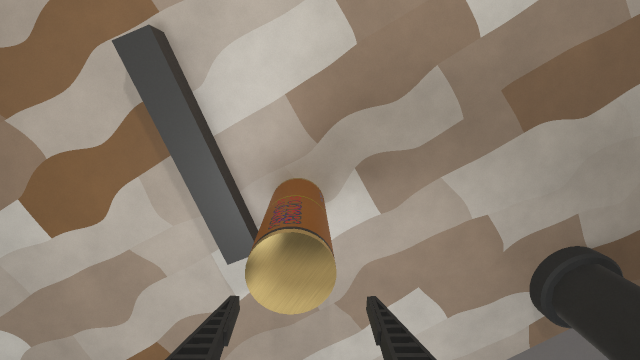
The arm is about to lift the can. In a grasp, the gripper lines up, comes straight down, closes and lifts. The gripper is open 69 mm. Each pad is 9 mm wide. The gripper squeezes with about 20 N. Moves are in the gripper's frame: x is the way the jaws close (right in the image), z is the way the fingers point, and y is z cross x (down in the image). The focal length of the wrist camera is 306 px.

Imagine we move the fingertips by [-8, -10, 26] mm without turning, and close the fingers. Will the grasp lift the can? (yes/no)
yes

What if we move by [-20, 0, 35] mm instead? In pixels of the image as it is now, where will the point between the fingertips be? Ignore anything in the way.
[274, 269]

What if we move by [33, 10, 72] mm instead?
[347, 256]
